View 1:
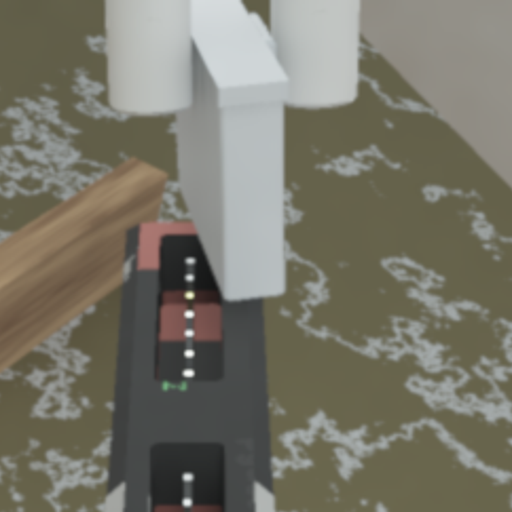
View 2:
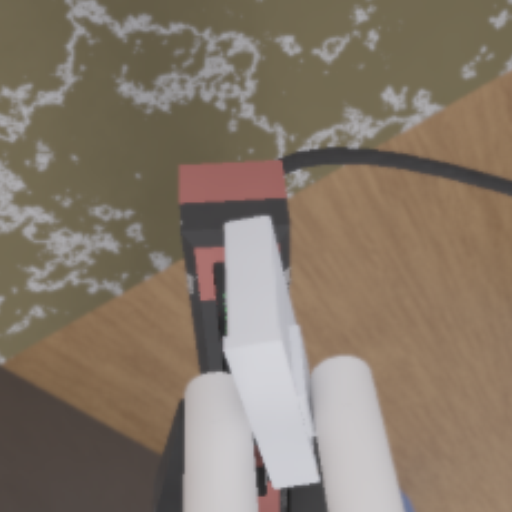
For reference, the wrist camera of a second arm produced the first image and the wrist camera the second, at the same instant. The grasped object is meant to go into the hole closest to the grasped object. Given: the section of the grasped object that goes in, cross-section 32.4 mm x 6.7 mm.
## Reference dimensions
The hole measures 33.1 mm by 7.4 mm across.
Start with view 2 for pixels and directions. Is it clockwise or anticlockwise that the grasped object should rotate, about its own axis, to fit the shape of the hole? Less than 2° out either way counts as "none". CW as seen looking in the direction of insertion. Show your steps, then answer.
Across its leading end, its midline runs from [246, 300] to [288, 292]
Matched to the hole, that would run from [246, 297] to [288, 295]
So it's rolled about 10° anticlockwise
Answer: Clockwise
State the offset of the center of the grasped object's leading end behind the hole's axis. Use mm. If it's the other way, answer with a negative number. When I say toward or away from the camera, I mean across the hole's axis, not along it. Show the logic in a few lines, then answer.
View 2: leading end at [267, 296], hole at [240, 329]
View 1: leading end at [228, 237], hole at [189, 302]
Let g be the gap along the axis, d the offset away from view 2's camera, and s the offset to the right in view 2
s ≈ 4.9 mm
In view 2 it looks -4.8 mm out along the axis: 0.77 g + 0.64 d - 0.01 s = -4.8
In view 1 it looks 7.5 mm out along the axis: 0.87 g - 0.5 d + 0.01 s = 7.5
Solving: g = 2.5 mm, d = -10.5 mm
Answer: -10.5
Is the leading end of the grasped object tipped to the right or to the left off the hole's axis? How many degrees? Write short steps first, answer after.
Leading end at [267, 296]
20 mm back along its center line: [275, 397]
If it were straight, that would be at [278, 401]
The difference has a component of 3.3 px to the left
At about 7.05 px/mm, that's 3.3 / 7.05 = 0.5 mm
Its back end leans asin(0.5 / 20) = 1° that way, so its leading end points to the right
Answer: 1° right
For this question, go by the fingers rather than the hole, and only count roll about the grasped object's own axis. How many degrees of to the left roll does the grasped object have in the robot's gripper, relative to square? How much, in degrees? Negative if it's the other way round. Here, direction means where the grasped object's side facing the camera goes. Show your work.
Across its leading end, its midline runs from [246, 300] to [288, 292]
Square in the fingers, that would run from [246, 298] to [288, 294]
So it's rolled about 5° to the left
Answer: 5
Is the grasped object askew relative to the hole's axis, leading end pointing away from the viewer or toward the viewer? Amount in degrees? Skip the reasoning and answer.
3° away
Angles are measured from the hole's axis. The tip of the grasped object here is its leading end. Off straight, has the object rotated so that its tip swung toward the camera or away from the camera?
Away from the camera
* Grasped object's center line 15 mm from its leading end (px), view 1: [225, 114]
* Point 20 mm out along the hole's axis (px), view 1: [187, 138]
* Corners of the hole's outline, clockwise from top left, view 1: [159, 234], [221, 233], [223, 381], [153, 382]
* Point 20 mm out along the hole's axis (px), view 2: [248, 429]
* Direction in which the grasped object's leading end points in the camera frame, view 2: [-0.08, -0.78, 0.62]
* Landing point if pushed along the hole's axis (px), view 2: [266, 284]
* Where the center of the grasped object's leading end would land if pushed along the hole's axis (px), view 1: [228, 256]
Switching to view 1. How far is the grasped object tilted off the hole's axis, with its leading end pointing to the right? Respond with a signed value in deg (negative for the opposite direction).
1
